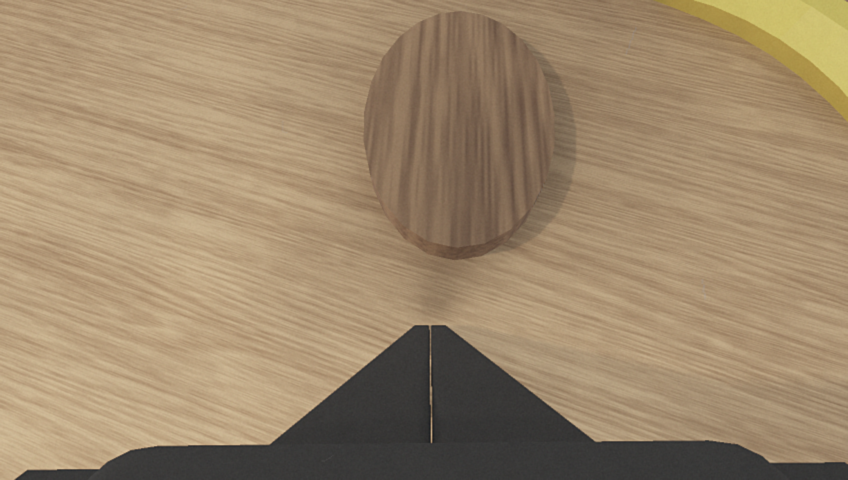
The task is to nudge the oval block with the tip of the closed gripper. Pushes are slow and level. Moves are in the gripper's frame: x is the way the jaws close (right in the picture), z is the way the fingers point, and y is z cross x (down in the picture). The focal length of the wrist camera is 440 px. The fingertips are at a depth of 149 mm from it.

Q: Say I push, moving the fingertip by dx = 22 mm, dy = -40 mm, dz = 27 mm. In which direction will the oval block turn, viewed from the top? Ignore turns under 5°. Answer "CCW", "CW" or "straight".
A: CCW

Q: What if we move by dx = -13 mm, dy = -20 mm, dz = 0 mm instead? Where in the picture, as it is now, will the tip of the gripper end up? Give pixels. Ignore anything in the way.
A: (389, 272)
